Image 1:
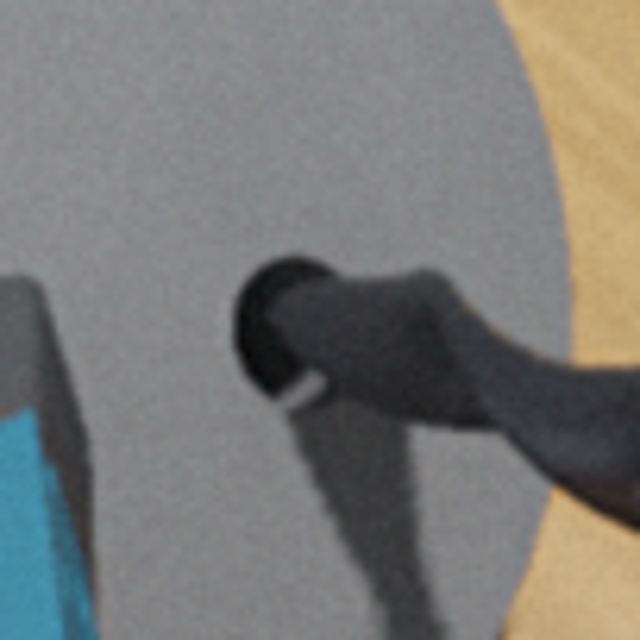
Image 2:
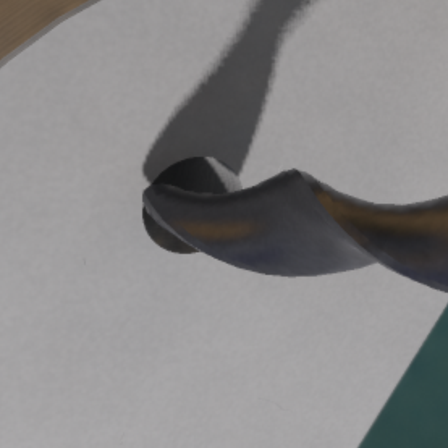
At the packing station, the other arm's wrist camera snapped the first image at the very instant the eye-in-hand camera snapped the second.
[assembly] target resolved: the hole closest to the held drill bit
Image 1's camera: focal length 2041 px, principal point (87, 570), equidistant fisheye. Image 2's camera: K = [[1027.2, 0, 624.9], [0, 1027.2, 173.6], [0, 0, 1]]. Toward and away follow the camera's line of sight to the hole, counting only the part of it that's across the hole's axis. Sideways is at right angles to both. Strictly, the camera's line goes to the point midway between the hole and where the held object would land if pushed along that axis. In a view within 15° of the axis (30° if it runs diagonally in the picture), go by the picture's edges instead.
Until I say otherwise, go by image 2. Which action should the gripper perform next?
Tilt the held drill bit's back end 18.0° down in the image, pivoting on its leading end. Shift the held drill bit 1.6 mm up in the image and 1.9 mm away from the camera. Then guide it straight in.
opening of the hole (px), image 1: (300, 332)
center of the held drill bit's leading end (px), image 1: (333, 309)
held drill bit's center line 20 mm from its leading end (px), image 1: (471, 365)
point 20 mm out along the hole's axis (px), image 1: (431, 306)
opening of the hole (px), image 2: (194, 205)
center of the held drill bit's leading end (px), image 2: (183, 214)
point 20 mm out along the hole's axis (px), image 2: (273, 260)
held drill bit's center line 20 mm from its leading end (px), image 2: (292, 222)
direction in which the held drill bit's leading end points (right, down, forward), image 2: [-0.84, -0.03, 0.54]
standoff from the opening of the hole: 2.4 mm
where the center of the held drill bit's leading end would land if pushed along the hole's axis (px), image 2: (175, 208)
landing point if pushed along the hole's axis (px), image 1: (318, 312)
